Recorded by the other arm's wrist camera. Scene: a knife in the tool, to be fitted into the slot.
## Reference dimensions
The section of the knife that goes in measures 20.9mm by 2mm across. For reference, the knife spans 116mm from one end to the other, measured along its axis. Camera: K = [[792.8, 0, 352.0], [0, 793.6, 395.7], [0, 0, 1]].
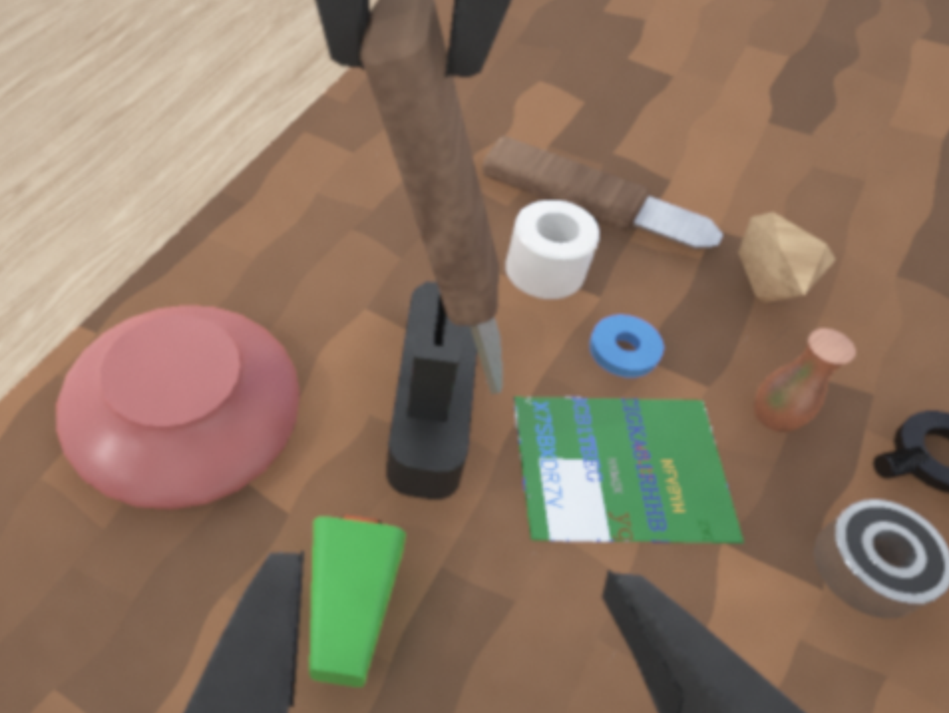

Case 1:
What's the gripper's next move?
Swing the knife's top 19 deg right, pivoting on its lower end. Move the knife 0.0222 m left and 0.0305 m away from the camera. Then slide it straight in.
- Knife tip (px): (500, 380)
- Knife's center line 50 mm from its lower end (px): (466, 262)
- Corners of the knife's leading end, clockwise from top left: (499, 370), (502, 370), (501, 391), (498, 392)
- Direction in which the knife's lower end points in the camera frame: [0.31, 0.58, 0.75]
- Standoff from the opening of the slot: 0.0139 m
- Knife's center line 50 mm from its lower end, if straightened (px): (534, 262)
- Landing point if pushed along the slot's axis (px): (493, 406)
